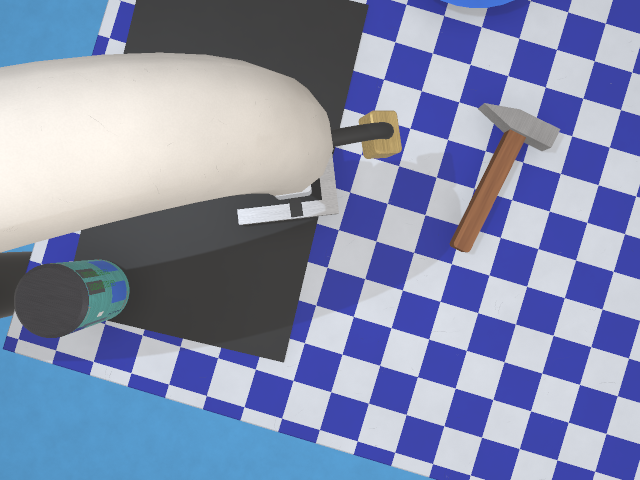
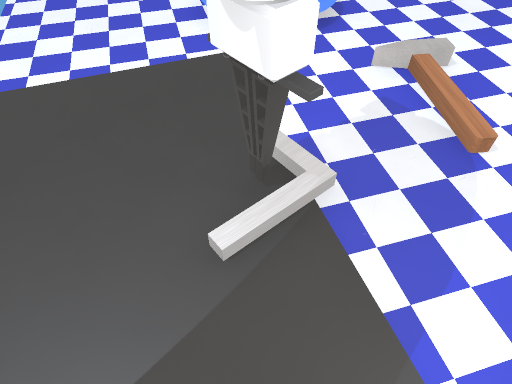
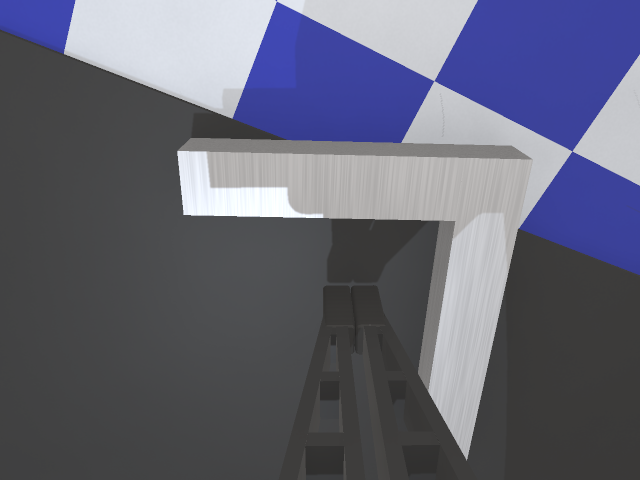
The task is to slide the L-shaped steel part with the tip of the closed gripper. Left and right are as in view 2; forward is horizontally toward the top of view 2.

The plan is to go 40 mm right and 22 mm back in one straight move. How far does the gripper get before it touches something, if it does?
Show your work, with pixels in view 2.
Path of the gripper's tip: [259, 172] to [307, 191]
Height above the table: 10 mm to 10 mm
After 20 mm, a finger hits the L-shaped steel part at [285, 184].
Answer: About 20 mm
